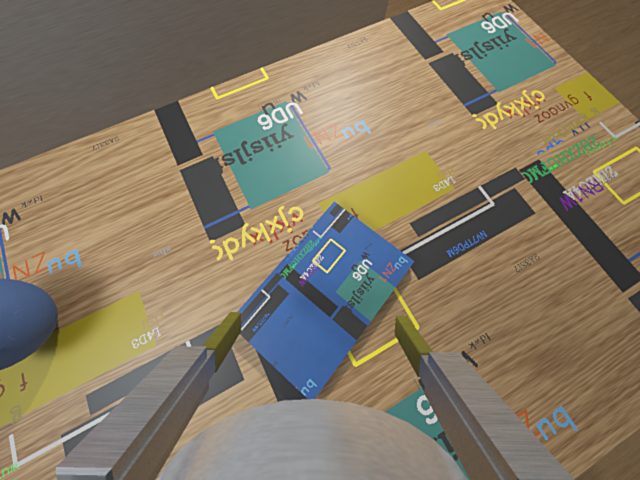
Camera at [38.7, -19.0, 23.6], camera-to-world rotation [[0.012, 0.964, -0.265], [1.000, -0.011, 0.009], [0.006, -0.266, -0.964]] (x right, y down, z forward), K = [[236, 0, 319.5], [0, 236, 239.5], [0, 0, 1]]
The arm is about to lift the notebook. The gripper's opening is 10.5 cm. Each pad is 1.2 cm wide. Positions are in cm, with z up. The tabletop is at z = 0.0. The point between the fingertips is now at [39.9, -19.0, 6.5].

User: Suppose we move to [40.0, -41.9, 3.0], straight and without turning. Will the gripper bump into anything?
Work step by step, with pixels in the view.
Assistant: Path of the gripper's tip: [318, 323] to [37, 325]
Height above the table: 6.5 cm to 3.0 cm
After 16.6 cm, a finger hits the ball at [29, 331].
Answer: Yes

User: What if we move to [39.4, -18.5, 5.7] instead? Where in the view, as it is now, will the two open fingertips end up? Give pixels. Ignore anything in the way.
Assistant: [252, 313] and [397, 316]

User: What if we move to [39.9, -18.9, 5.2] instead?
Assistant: [248, 320] and [390, 323]

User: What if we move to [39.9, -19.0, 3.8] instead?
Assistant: [252, 319] and [384, 322]

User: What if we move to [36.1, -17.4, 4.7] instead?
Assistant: [272, 270] and [404, 273]
